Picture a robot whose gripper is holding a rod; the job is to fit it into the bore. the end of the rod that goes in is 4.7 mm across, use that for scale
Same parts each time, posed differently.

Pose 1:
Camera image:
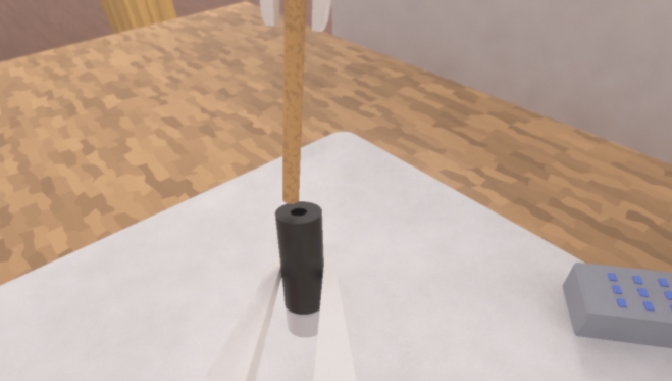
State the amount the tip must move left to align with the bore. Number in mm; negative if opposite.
-2.0
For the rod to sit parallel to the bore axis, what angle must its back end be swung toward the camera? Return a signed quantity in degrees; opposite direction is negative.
-2

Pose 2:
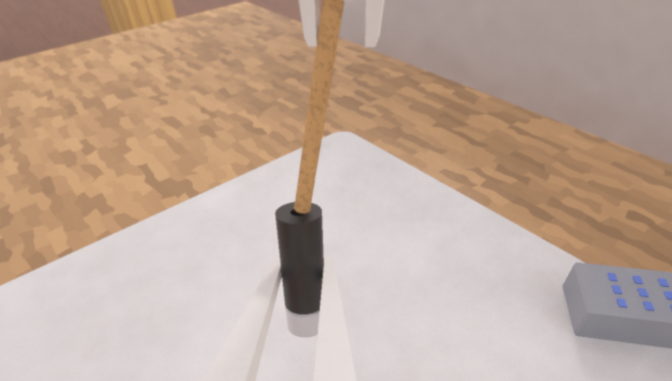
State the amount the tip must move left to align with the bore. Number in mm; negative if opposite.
1.0
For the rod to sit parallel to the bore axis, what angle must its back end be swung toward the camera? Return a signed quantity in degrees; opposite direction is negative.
-3

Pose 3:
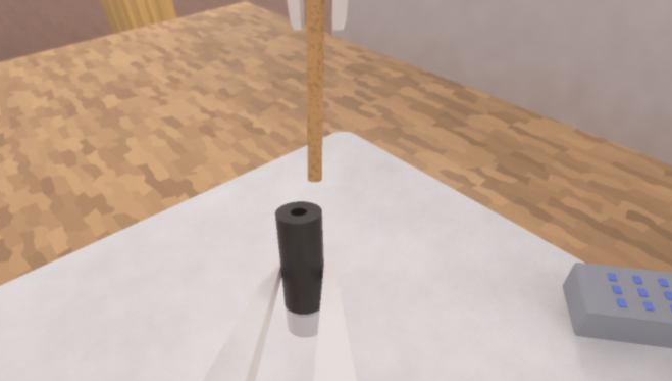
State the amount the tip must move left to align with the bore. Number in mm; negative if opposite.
5.4
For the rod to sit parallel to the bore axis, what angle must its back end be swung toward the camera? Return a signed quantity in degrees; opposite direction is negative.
-1

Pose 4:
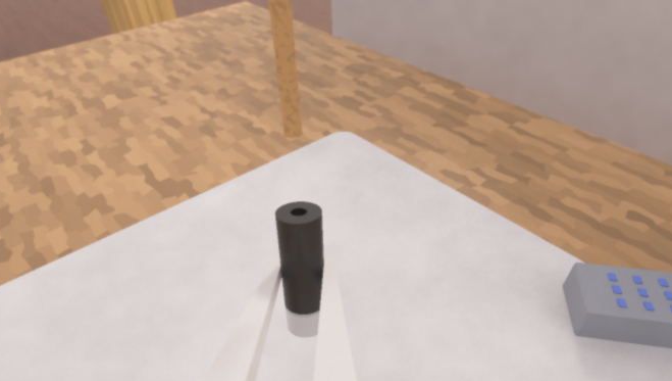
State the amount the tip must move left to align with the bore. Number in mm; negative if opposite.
0.0
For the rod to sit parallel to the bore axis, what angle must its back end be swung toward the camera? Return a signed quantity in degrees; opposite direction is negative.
-7

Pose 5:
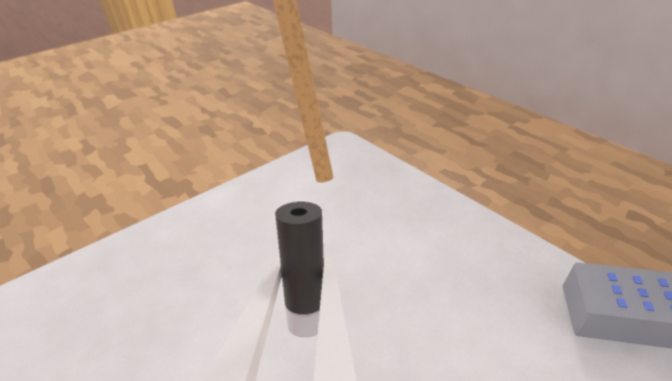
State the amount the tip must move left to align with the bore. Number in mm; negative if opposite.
7.5
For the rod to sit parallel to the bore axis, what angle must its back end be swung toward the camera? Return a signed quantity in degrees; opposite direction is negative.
2

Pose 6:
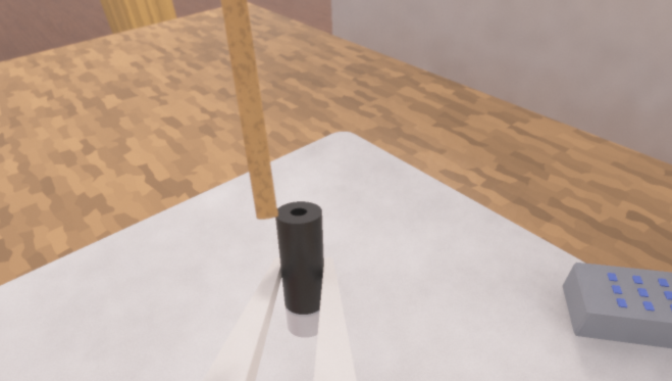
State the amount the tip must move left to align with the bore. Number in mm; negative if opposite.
-7.7
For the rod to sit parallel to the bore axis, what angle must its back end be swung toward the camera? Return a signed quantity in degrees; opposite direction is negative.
15

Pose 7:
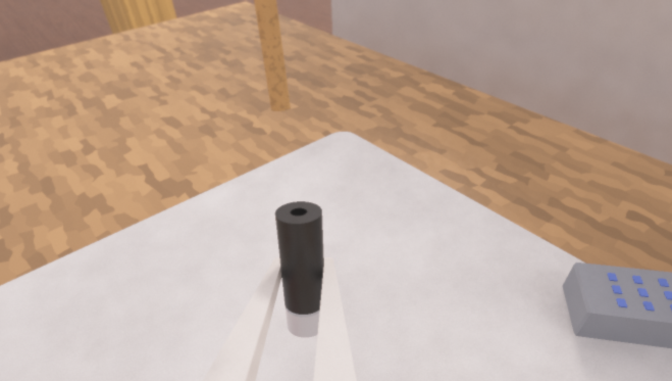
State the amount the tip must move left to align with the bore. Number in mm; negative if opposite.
-2.6
